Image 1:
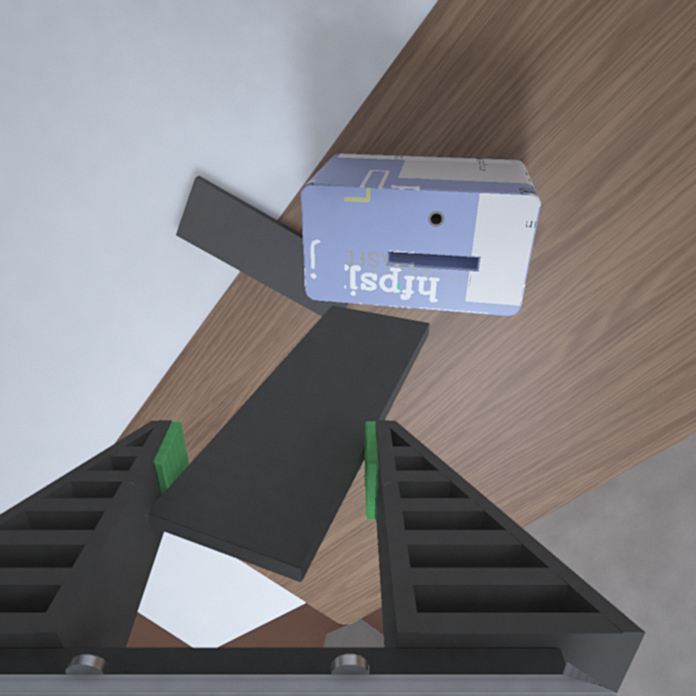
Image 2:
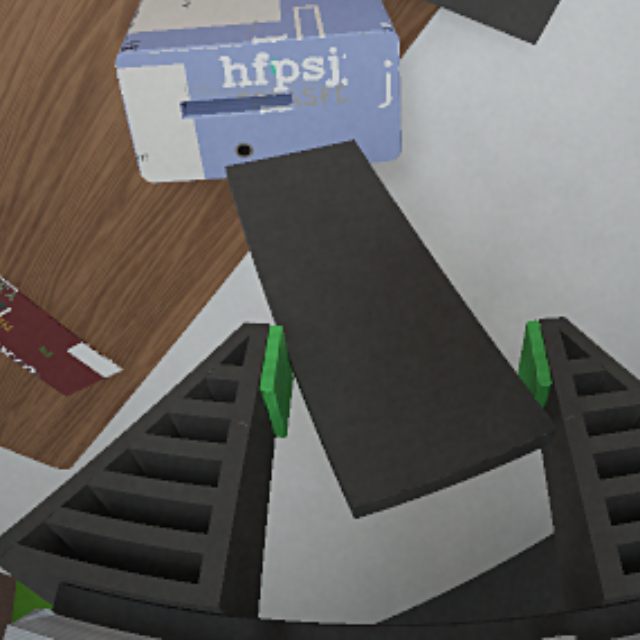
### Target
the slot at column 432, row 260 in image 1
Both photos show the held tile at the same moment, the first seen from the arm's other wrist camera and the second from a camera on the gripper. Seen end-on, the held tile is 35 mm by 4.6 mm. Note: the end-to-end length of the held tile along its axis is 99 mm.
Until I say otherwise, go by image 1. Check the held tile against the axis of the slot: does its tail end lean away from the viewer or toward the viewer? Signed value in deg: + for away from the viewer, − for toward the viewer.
+2
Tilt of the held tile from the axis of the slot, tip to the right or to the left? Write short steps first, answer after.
Tip at (379, 319)
50 mm back along its center line: (320, 403)
If it were straight, that would be at (355, 408)
The difference has a component of 35.5 px to the left
At about 3.74 px/mm, that's 35.5 / 3.74 = 9.5 mm
Its tail end leans asin(9.5 / 50) = 11° that way, so its tip points to the right
Final answer: right
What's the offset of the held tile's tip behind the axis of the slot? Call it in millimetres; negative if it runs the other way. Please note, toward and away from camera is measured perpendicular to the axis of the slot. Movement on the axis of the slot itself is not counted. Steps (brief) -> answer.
Image 1: tip at (379, 319), slot at (432, 260)
Image 2: tip at (291, 159), slot at (237, 106)
Let g be the gap along the axis, d the offset away from image 1's camera, and s the offset to the right in image 1
s ≈ -14.9 mm
In image 1 it looks 21.3 mm out along the axis: 0.37 g + 0.92 d + 0.09 s = 21.3
In image 2 it looks 13.4 mm out along the axis: 0.5 g - 0.86 d + 0.04 s = 13.4
Solving: g = 41.6 mm, d = 7.9 mm
Final answer: +7.9
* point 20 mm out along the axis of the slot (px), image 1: (429, 281)
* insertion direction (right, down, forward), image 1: [0.19, -0.52, 0.83]
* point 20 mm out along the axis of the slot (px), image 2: (236, 140)
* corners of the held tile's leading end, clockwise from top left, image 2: (224, 165), (354, 139), (354, 153), (227, 180)
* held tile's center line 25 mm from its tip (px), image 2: (318, 216)
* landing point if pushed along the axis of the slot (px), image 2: (284, 85)
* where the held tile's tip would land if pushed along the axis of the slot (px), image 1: (392, 271)
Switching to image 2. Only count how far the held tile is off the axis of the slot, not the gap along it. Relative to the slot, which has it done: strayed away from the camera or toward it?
toward
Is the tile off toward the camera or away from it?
toward
